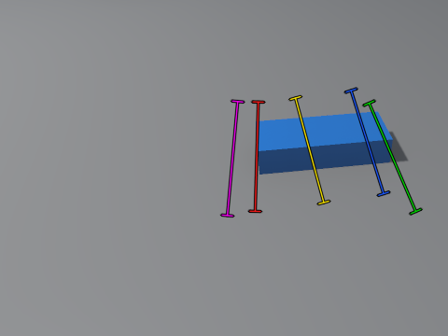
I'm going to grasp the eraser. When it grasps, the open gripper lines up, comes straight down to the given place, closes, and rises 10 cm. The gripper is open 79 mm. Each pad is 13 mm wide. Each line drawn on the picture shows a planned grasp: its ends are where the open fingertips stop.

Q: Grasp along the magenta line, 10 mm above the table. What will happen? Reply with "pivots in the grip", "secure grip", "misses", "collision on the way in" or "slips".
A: misses
